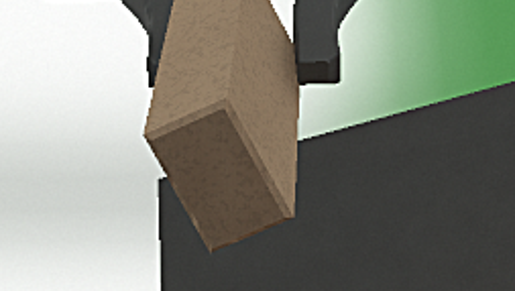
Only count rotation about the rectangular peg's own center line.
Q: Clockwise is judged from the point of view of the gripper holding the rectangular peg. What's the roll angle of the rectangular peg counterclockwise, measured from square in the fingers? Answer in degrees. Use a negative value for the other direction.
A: -25
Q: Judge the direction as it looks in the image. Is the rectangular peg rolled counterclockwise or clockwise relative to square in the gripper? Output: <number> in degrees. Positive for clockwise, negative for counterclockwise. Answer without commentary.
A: -25
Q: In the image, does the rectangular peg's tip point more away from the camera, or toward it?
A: Toward
